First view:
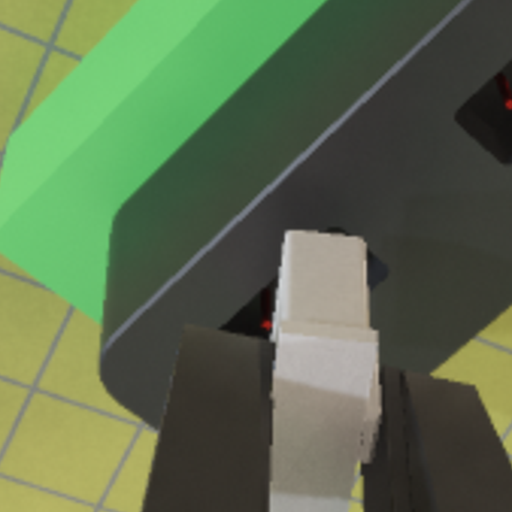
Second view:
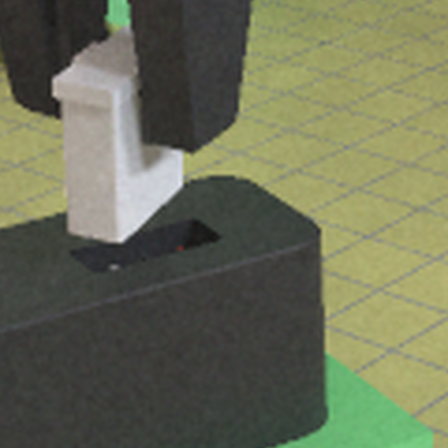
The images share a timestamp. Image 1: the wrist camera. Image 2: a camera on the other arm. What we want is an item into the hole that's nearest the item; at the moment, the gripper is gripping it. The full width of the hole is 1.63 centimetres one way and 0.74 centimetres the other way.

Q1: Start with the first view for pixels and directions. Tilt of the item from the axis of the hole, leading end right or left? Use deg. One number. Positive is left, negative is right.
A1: -3.4
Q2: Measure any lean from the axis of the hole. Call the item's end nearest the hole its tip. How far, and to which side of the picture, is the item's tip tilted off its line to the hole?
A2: 3.4° to the right
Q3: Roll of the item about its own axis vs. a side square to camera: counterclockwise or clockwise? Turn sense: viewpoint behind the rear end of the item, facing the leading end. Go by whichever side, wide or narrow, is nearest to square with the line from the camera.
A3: Clockwise
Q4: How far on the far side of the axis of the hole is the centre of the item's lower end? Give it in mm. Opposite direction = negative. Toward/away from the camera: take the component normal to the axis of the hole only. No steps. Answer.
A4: -3
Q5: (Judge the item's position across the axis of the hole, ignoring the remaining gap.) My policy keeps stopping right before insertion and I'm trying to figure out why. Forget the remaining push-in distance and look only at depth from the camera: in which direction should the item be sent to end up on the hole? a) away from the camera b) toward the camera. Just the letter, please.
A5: a
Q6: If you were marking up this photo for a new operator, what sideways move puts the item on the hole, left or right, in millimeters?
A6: Left, 1 mm
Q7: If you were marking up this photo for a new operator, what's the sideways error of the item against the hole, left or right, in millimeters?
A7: Right, 1 mm
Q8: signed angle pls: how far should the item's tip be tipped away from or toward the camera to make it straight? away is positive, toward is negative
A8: -3.4°
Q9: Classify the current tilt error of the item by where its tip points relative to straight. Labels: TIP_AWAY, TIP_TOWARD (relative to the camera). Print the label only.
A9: TIP_AWAY
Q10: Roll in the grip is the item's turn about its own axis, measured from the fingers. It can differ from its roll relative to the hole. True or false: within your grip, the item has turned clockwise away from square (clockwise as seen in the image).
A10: False
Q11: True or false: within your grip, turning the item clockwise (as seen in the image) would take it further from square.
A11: False
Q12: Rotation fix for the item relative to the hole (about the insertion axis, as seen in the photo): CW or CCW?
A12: CW
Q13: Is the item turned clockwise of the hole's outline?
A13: No.
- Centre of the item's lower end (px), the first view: [314, 312]
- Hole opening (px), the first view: [300, 305]
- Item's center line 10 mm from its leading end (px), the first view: [314, 374]
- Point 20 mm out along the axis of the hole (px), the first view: [314, 441]
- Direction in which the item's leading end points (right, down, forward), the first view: [0.00, -0.50, 0.87]
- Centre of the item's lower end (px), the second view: [127, 209]
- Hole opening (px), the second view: [146, 245]
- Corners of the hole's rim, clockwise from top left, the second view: [66, 251], [195, 217], [225, 239], [94, 274]
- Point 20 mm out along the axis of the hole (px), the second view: [133, 79]
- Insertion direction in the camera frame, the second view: [0.02, 0.92, 0.39]
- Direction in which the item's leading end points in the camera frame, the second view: [-0.04, 0.89, 0.45]
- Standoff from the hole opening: 6 mm
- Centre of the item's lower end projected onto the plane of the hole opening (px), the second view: [130, 254]
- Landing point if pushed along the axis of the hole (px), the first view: [309, 278]
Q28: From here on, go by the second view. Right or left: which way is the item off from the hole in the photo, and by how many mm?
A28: Left, 2 mm
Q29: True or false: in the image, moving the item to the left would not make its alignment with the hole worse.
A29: False
